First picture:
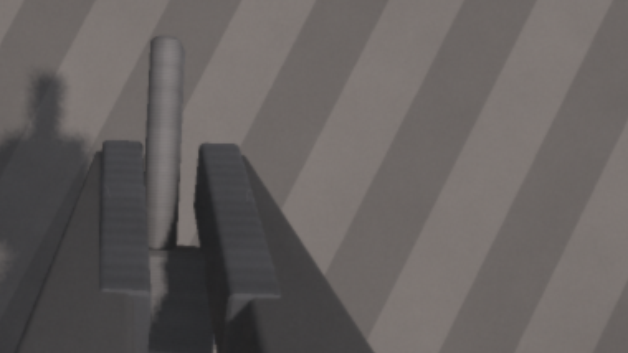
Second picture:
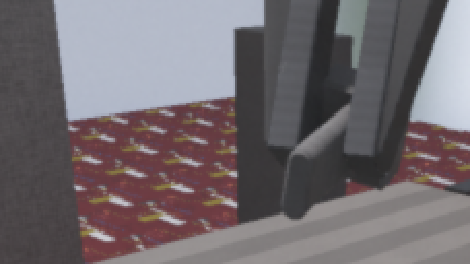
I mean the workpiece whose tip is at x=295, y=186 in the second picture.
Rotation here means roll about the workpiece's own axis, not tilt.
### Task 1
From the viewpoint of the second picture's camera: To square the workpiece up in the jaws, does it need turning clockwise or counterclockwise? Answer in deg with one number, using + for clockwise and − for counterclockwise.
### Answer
-10
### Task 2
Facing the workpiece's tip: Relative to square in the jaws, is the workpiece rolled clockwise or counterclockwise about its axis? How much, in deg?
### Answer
Clockwise, 10°
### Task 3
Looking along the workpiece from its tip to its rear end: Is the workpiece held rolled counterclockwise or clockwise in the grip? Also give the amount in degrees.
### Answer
Clockwise, 10°
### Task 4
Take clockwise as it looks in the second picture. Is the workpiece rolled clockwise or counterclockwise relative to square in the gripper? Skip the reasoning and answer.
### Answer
Clockwise
